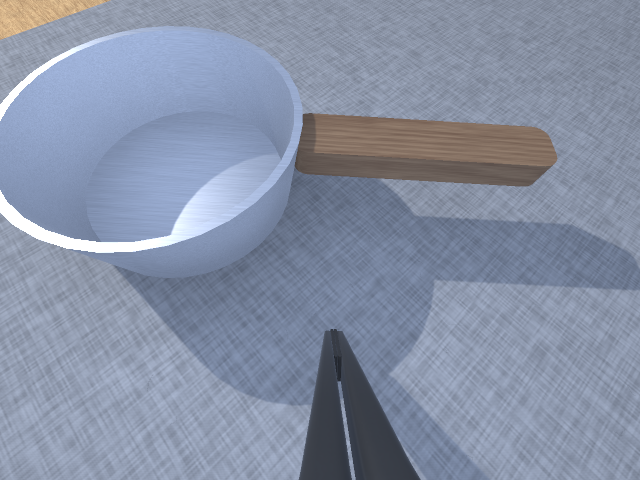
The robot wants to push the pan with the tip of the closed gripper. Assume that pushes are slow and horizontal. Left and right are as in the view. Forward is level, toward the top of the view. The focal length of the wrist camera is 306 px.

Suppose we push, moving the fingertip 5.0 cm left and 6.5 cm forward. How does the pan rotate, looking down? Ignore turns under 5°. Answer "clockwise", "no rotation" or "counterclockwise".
no rotation

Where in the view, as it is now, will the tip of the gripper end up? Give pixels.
(225, 198)

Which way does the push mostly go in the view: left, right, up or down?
up

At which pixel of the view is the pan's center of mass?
(196, 163)

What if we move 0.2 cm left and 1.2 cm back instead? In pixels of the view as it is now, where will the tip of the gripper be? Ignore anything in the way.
(328, 373)
